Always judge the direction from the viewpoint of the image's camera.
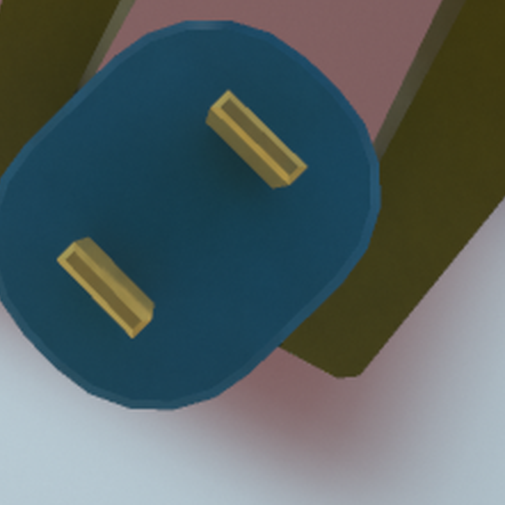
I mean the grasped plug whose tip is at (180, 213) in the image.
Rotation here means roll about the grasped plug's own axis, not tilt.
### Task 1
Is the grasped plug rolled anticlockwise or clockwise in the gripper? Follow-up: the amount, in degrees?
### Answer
Clockwise, 18°
